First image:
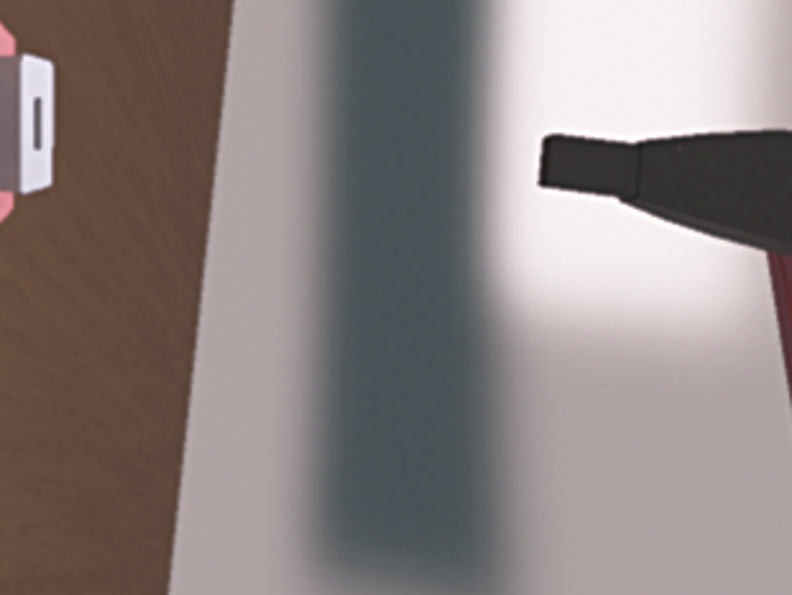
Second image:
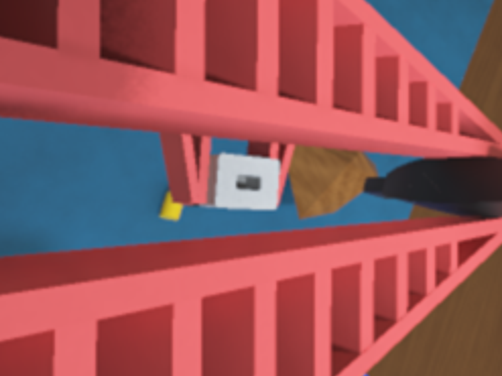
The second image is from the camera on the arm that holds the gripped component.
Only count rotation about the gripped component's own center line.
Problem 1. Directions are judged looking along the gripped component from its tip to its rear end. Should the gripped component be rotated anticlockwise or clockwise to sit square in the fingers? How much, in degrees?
15 degrees clockwise
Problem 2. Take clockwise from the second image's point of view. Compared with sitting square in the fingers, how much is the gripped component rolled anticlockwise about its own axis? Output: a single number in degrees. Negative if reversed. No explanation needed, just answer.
-15
